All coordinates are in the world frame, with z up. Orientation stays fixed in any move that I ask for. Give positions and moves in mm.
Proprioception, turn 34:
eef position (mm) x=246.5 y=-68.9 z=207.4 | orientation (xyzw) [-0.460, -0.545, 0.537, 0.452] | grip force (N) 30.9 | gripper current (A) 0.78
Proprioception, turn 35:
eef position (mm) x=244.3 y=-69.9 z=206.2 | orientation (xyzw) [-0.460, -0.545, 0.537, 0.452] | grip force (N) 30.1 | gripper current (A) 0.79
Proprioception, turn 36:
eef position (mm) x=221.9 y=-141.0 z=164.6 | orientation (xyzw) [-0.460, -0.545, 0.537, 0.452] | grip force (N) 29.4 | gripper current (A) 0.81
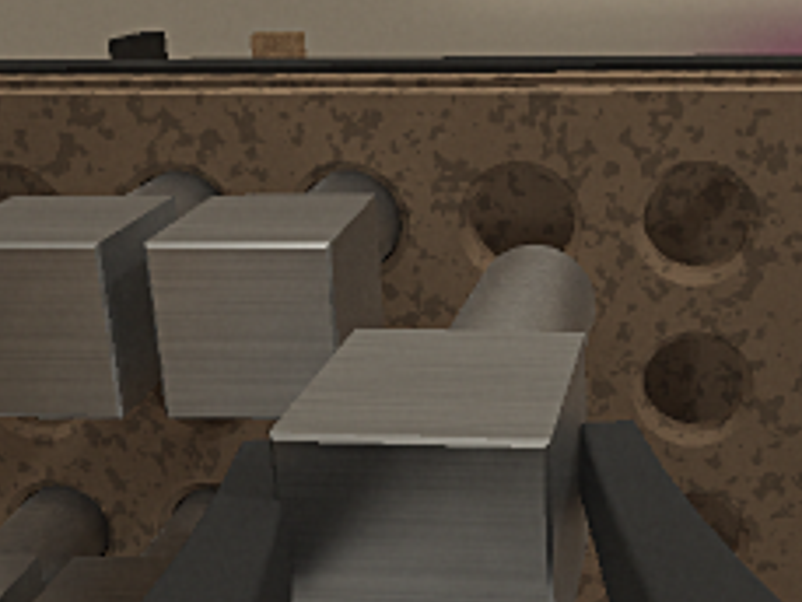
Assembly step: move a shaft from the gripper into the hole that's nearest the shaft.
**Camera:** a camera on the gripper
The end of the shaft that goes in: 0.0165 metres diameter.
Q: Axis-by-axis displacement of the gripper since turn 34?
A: x=-24.6 y=-72.1 z=-42.8

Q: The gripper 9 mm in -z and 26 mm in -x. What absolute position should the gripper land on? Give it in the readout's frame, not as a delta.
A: x=195.9 y=-141.0 z=155.6
